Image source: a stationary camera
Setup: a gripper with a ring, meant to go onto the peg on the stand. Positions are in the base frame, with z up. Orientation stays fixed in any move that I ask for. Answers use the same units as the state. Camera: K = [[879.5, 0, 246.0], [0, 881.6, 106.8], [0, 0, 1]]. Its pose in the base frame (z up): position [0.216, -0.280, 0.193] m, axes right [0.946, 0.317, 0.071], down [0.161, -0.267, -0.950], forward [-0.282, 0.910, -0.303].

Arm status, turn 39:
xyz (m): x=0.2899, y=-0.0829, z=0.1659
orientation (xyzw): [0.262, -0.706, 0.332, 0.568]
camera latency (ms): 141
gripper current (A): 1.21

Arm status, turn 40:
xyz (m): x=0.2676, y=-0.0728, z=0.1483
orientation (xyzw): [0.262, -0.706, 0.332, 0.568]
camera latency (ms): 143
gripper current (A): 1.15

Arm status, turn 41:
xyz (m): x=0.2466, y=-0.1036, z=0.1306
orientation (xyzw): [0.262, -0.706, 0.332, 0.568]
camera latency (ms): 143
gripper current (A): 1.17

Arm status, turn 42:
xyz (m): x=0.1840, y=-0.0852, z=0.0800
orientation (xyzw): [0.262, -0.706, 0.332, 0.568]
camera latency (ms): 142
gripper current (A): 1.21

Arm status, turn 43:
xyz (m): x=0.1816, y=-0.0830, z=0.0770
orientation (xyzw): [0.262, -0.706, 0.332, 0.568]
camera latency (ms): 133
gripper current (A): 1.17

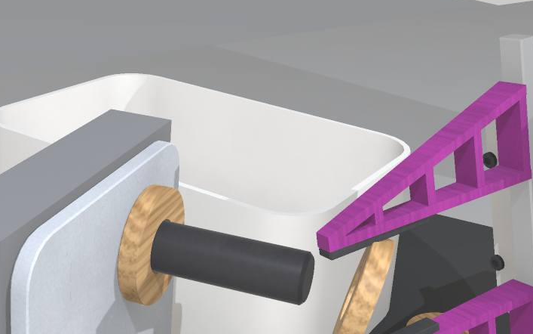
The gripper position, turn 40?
x=0.2676, y=-0.0728, z=0.1483
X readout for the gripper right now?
0.1816 m
